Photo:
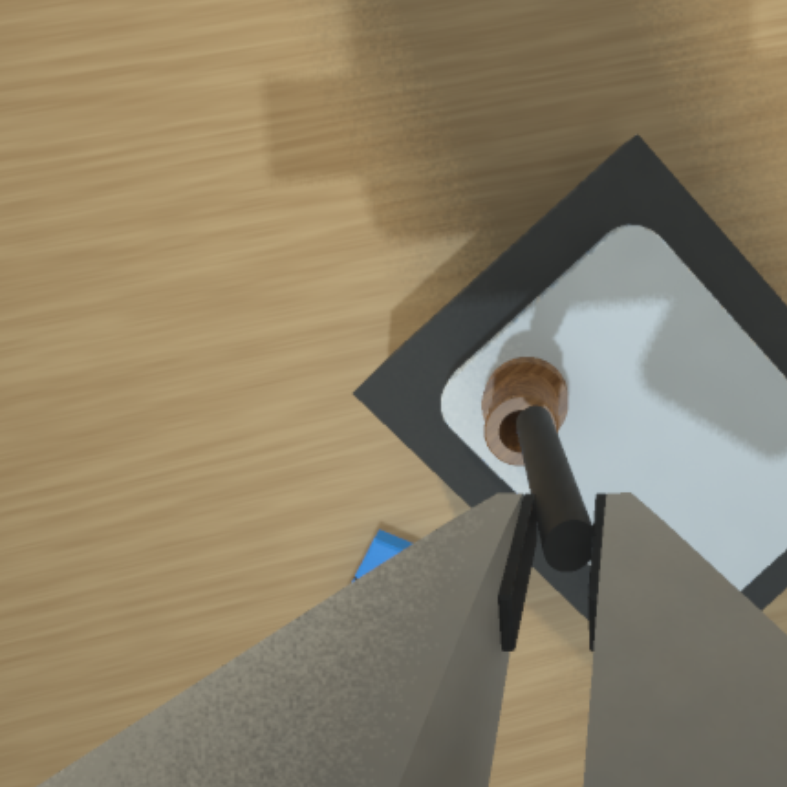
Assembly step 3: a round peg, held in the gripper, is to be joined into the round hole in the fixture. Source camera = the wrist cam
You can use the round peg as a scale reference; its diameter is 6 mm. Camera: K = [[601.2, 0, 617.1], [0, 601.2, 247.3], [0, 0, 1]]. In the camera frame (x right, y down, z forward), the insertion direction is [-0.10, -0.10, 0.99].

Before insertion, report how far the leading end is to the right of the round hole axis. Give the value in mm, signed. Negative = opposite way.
2
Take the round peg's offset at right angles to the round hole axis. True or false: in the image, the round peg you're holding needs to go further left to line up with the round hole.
True
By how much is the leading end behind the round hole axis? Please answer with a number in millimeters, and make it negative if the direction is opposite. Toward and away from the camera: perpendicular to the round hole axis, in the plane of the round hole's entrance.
-5
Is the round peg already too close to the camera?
Yes
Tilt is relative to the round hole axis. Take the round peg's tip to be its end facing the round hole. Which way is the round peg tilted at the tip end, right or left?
Left
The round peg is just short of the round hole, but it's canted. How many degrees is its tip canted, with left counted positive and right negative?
+8°
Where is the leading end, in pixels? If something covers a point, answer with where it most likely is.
(534, 423)
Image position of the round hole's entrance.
(521, 431)
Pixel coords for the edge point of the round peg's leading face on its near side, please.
(536, 405)
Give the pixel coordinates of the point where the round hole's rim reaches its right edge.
(543, 433)
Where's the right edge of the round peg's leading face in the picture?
(551, 423)
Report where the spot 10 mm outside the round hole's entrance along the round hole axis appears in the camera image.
(517, 456)
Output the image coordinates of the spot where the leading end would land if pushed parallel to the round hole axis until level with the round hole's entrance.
(535, 407)
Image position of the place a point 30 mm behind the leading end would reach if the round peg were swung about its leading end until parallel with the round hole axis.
(524, 521)
